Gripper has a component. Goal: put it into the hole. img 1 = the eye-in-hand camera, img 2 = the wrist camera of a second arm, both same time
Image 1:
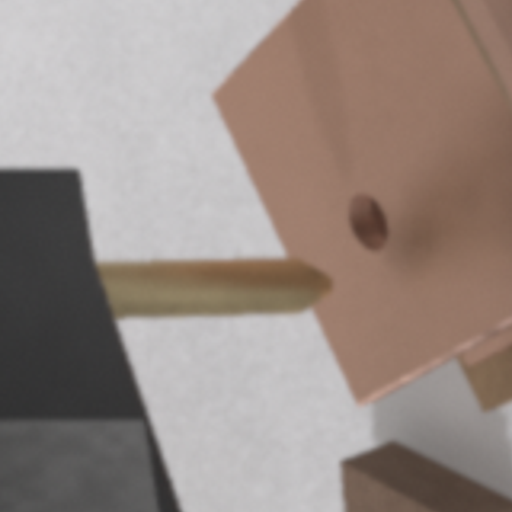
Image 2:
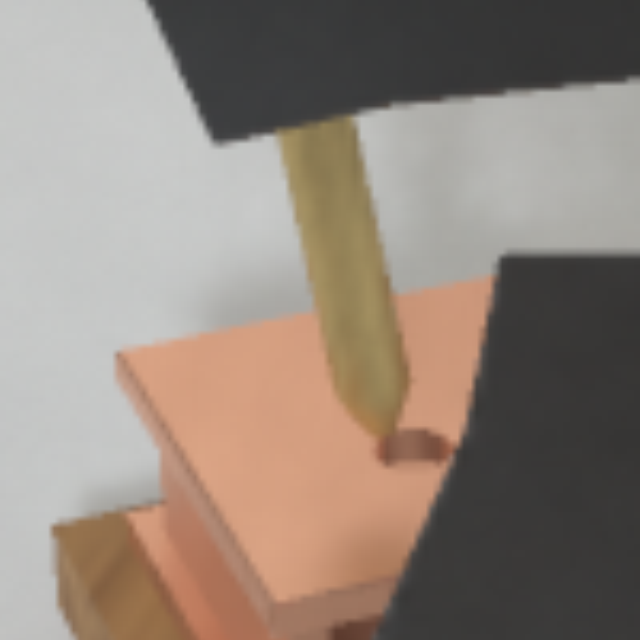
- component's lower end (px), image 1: (329, 285)
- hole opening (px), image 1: (368, 222)
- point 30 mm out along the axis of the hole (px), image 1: (102, 305)
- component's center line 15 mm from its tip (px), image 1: (182, 288)
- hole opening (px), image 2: (413, 449)
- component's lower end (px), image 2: (383, 432)
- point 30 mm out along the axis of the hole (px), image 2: (406, 76)
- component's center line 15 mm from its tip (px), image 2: (338, 230)
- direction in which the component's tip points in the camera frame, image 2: [0.17, 0.94, 0.29]
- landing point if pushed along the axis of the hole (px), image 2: (384, 488)
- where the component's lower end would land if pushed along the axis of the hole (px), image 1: (367, 272)
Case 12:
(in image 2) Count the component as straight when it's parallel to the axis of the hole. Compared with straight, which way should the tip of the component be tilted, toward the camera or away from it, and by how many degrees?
Away from the camera, 14°
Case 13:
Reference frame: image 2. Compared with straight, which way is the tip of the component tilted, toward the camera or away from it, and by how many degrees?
Toward the camera, 14°
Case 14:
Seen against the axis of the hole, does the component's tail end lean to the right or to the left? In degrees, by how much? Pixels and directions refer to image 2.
10 degrees left
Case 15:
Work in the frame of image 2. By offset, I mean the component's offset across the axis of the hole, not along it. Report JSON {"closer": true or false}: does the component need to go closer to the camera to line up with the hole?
{"closer": false}
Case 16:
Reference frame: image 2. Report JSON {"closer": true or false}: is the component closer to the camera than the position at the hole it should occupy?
{"closer": true}
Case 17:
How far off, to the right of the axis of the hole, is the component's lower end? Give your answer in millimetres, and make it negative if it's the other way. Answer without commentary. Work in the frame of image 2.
-2
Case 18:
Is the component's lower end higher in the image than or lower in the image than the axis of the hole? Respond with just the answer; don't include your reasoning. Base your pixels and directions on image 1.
lower
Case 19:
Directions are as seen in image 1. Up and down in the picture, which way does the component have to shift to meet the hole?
Up
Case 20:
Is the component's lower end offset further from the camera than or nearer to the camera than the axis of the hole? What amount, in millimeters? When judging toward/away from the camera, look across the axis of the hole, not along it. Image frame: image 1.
3 mm further
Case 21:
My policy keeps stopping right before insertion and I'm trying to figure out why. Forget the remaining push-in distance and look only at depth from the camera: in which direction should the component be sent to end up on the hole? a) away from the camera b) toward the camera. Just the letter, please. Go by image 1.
b
